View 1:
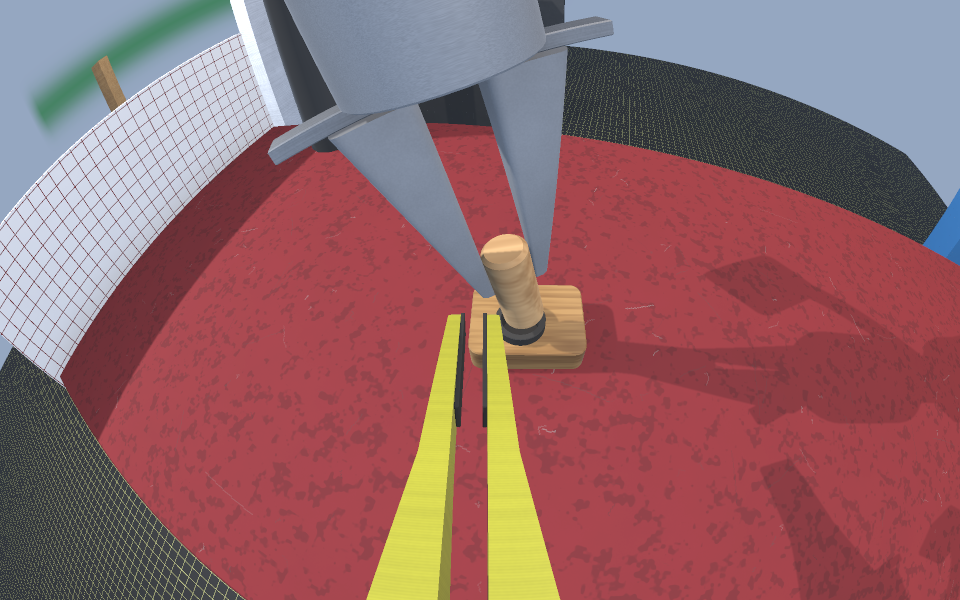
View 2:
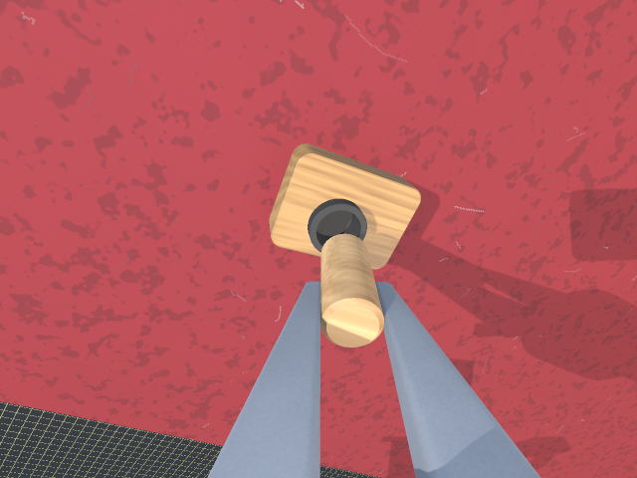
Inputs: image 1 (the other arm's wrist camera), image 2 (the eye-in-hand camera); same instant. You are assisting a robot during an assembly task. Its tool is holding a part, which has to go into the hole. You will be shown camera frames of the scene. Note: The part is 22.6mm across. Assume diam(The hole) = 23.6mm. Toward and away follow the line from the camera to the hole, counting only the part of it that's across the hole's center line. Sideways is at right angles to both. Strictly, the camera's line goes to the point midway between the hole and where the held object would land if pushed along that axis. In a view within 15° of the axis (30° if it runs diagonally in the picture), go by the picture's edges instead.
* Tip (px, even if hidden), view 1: [524, 313]
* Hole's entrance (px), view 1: [520, 318]
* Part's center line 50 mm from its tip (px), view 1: [504, 253]
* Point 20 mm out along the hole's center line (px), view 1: [520, 297]
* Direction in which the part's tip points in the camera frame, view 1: [0.26, 0.60, 0.76]
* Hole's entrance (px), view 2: [338, 231]
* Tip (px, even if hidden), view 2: [343, 252]
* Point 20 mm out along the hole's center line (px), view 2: [348, 251]
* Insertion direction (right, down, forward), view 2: [-0.18, -0.49, 0.85]
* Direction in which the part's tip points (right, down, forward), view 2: [0.01, -0.45, 0.89]
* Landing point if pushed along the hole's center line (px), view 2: [338, 240]
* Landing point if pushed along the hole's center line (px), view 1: [523, 325]

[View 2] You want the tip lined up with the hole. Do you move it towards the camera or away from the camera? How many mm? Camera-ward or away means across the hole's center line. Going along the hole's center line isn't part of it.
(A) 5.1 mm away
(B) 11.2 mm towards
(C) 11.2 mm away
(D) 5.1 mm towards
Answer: D

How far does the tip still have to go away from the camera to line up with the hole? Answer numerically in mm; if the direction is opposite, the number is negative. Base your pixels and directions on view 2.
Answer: -5.1

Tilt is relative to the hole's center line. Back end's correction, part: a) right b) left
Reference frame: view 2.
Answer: a

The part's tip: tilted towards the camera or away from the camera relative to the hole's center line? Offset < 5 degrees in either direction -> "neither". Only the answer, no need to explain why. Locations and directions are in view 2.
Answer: Away

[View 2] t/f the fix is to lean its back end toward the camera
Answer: false

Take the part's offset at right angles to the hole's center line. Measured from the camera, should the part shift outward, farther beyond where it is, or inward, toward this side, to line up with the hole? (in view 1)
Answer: Outward
